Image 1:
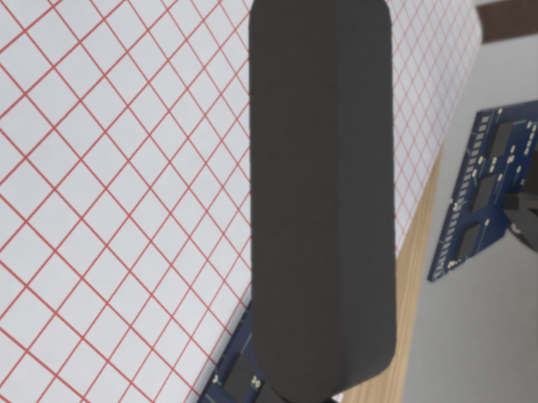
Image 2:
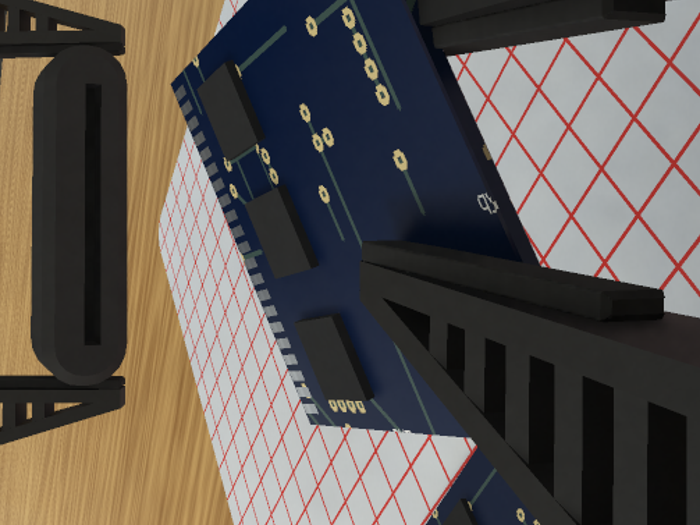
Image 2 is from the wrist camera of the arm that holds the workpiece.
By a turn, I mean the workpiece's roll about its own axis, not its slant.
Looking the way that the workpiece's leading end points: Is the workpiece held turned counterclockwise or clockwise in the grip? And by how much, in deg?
counterclockwise, 20°
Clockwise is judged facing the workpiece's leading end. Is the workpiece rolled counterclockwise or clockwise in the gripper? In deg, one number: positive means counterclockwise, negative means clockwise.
-20
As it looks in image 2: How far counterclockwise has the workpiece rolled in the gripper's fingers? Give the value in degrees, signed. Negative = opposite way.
20
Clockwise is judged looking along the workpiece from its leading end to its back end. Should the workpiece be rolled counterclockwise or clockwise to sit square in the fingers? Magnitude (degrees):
counterclockwise, 20°
